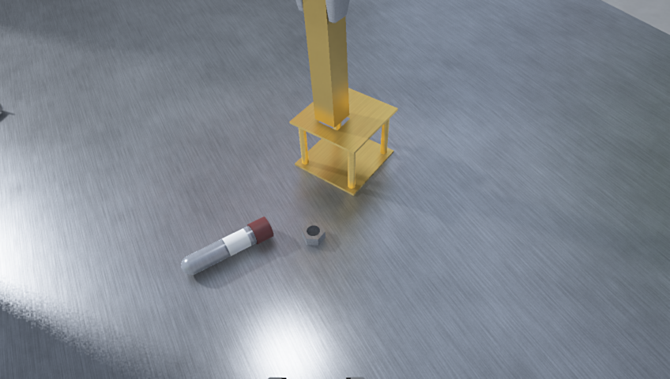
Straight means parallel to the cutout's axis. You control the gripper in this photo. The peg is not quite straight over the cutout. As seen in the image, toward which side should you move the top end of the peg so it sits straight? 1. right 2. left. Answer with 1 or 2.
1
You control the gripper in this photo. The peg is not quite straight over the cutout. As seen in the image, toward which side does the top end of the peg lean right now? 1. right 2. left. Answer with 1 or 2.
2
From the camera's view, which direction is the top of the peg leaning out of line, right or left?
Left
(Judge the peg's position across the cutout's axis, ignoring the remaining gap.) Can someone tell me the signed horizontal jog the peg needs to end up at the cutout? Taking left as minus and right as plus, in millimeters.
+1 mm
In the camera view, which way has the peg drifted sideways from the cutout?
To the left
